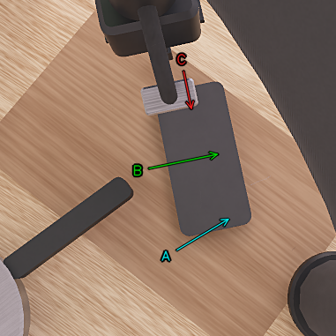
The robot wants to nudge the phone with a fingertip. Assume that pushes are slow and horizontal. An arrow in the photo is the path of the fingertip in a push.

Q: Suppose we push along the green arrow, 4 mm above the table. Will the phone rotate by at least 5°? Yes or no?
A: No
